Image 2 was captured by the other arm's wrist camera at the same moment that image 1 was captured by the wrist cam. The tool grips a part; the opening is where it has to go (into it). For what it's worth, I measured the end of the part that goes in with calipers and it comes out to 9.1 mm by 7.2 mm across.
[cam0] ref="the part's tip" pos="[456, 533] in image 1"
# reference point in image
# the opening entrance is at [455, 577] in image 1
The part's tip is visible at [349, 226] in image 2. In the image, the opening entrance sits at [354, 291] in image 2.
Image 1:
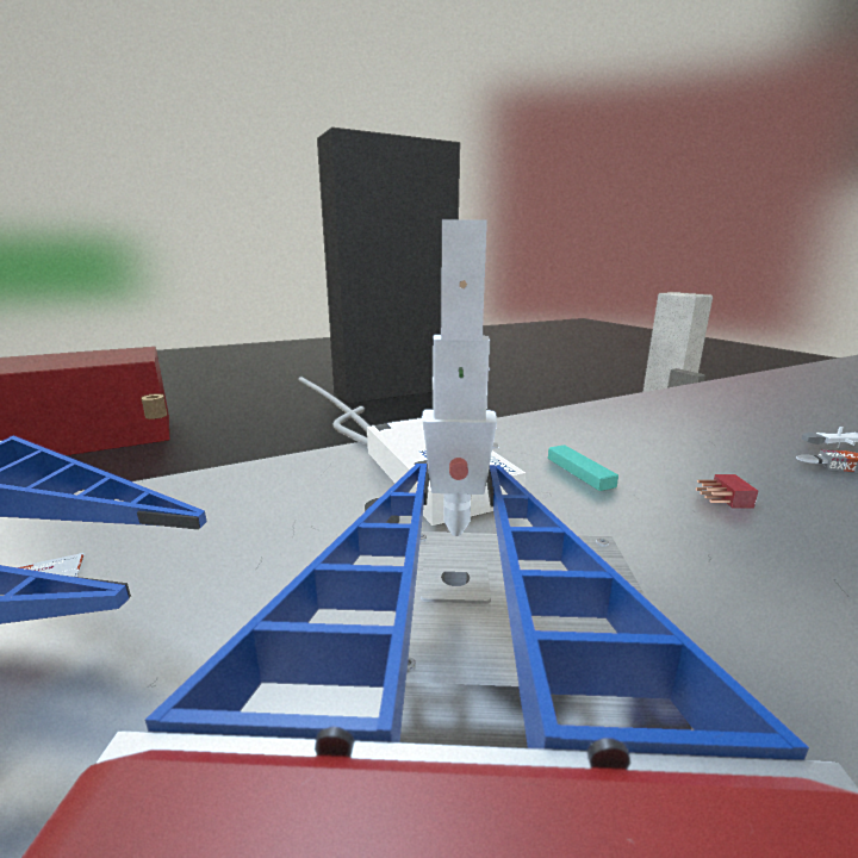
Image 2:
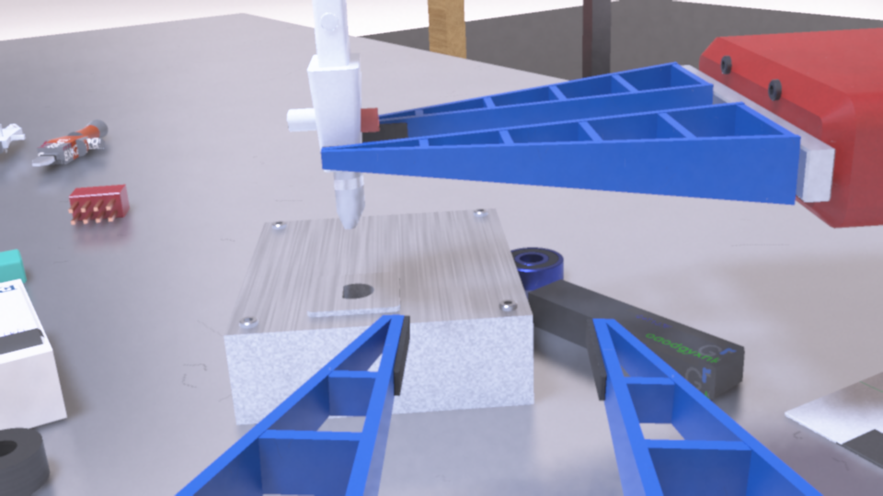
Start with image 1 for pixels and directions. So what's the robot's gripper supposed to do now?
It's lined up and straight, so push it straight in.

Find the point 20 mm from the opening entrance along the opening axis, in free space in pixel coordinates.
[456, 529]

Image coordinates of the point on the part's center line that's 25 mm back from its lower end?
[458, 467]

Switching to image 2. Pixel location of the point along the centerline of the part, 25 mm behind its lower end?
[341, 133]

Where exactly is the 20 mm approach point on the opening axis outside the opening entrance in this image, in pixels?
[348, 220]

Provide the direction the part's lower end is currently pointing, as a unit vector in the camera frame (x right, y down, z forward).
[0.05, 0.93, 0.36]

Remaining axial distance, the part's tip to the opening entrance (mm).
18.3 mm

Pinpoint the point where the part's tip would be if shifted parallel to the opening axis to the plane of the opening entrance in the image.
[354, 291]

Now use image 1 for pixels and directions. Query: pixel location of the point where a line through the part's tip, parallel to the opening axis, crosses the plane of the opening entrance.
[455, 577]
